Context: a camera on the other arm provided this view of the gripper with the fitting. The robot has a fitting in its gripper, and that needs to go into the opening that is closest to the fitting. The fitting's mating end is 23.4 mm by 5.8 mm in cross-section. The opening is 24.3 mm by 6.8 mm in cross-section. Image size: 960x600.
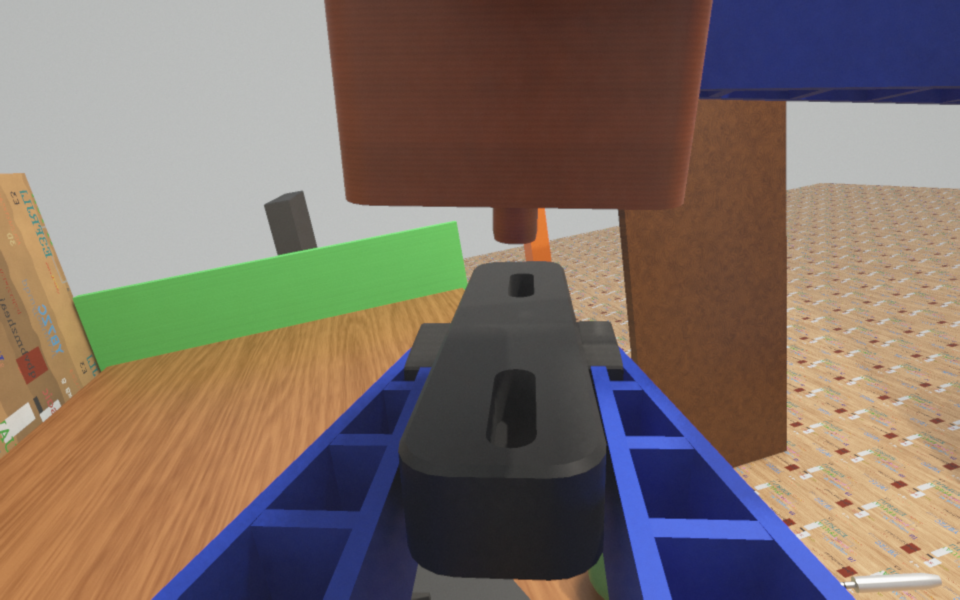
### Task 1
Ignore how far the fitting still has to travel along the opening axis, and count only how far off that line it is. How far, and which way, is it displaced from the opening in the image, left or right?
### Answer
1.2 mm right
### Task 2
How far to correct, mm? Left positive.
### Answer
1.2 mm
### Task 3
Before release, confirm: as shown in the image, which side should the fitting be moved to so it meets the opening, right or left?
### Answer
Left
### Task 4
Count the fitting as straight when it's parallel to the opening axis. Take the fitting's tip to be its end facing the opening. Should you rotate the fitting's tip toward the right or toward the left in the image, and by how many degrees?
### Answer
Toward the right, 2°
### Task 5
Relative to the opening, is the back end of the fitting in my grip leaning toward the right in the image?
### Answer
Yes
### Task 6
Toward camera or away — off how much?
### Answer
6.8 mm away from the camera.
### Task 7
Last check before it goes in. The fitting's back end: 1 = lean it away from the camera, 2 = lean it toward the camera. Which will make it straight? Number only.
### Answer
1
